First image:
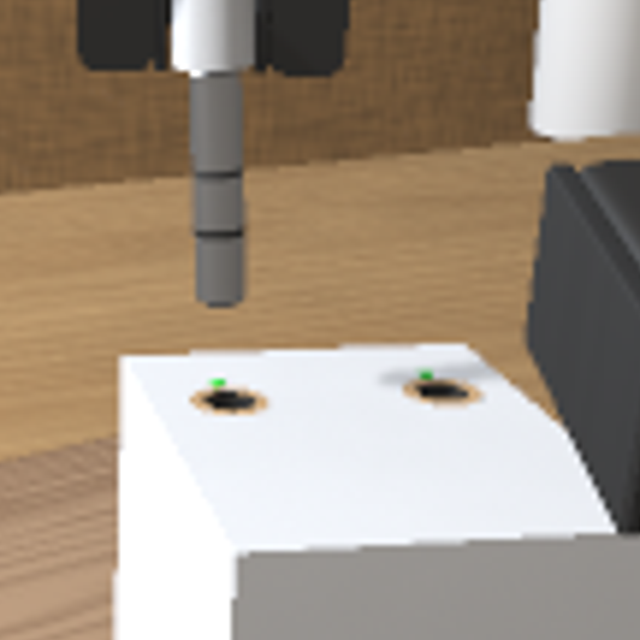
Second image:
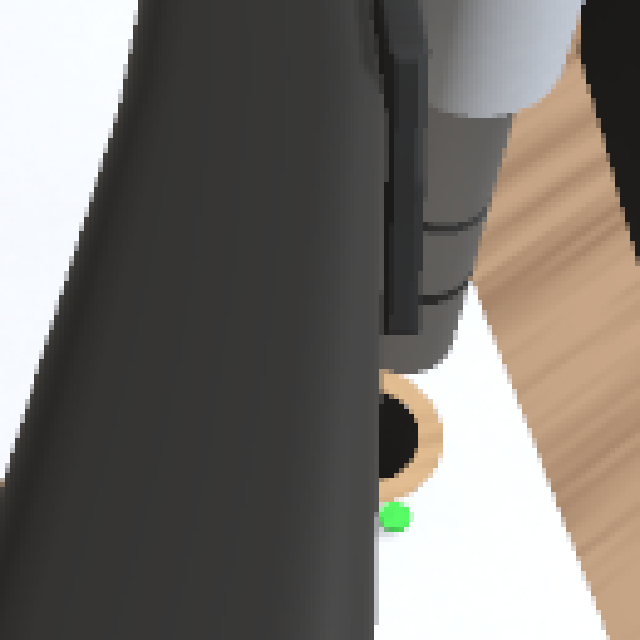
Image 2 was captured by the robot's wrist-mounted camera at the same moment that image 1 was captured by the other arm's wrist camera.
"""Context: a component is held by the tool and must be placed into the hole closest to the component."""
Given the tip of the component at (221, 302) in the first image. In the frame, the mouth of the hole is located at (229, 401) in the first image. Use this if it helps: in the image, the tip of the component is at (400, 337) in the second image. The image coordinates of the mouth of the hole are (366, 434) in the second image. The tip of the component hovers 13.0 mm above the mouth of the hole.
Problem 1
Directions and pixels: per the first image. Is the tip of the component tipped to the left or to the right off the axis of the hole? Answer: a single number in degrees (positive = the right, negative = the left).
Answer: +4

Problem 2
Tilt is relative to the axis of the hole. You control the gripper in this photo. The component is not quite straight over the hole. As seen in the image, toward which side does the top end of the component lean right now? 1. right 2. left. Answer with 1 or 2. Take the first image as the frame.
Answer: 2
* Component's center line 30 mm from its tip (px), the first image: (214, 64)
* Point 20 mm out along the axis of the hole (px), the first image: (236, 250)
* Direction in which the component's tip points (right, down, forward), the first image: [0.06, 0.96, 0.29]
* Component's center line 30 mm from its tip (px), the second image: (471, 40)
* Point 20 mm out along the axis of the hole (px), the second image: (380, 270)
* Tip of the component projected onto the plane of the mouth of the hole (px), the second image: (390, 439)
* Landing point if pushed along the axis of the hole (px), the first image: (217, 399)
